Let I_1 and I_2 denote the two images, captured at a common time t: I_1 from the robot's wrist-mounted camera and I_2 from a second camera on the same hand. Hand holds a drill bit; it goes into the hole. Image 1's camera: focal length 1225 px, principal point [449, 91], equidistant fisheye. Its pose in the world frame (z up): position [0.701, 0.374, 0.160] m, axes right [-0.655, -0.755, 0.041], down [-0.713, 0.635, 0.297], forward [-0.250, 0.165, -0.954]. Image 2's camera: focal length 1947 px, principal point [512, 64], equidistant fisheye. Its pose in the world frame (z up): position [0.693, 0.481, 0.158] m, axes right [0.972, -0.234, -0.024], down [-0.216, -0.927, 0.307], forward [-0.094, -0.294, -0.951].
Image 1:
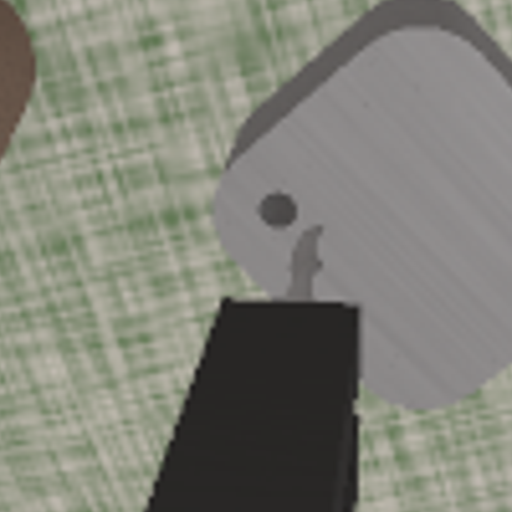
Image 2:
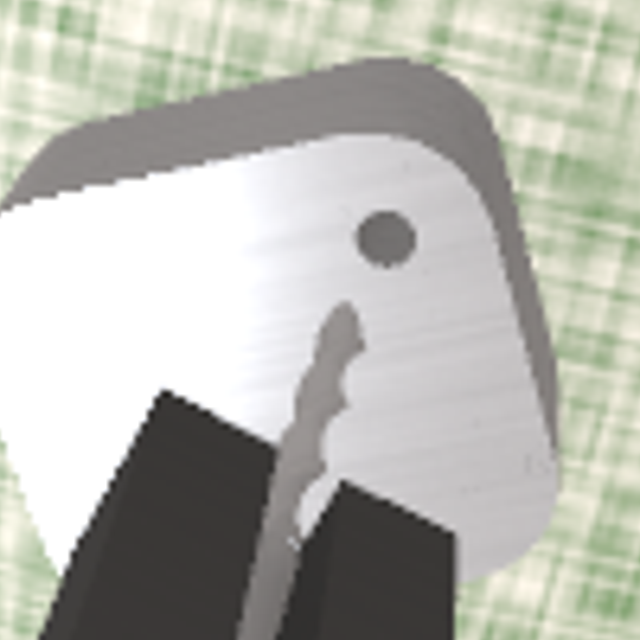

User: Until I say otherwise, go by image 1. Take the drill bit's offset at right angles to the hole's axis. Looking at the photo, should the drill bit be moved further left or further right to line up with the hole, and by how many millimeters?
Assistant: Further left, 4.5 mm
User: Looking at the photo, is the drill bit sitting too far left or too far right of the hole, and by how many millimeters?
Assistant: Too far right, 4.5 mm
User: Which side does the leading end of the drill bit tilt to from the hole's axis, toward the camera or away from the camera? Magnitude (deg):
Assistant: Toward, 3 deg
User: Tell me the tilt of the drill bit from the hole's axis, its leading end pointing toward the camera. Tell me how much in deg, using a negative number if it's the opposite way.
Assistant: 3
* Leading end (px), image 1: [310, 235]
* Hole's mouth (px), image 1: [278, 210]
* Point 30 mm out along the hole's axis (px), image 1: [253, 321]
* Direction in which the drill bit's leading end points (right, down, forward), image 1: [-0.04, -0.34, 0.94]
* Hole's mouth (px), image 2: [385, 239]
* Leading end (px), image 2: [348, 323]
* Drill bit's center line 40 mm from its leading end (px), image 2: [252, 601]
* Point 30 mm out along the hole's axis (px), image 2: [347, 418]
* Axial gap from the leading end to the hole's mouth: 0.0072 m
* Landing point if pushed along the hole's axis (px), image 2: [357, 284]
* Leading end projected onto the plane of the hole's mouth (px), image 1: [314, 212]
